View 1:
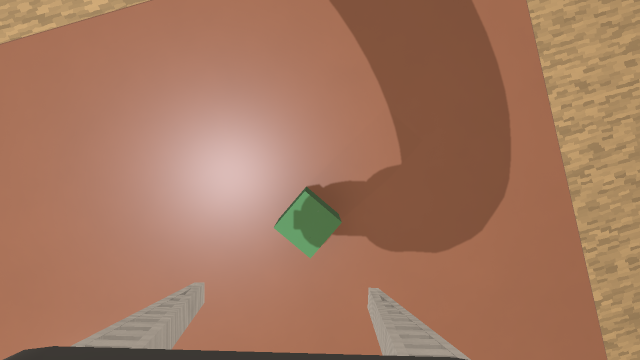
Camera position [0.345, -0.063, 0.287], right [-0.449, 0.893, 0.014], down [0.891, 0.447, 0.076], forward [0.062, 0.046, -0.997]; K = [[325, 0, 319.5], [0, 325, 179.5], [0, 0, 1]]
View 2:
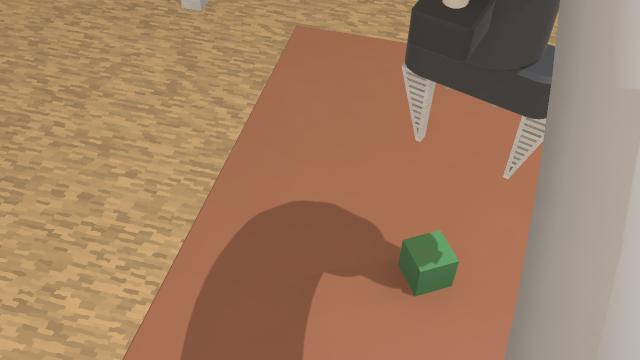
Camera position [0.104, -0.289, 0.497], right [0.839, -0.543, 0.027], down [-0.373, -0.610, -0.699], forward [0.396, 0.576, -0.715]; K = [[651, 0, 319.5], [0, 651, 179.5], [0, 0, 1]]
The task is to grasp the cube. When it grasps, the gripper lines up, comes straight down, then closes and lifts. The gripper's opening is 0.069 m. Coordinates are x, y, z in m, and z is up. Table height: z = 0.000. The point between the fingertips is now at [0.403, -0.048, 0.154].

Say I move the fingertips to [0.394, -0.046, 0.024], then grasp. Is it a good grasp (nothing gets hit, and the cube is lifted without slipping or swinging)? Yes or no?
Yes
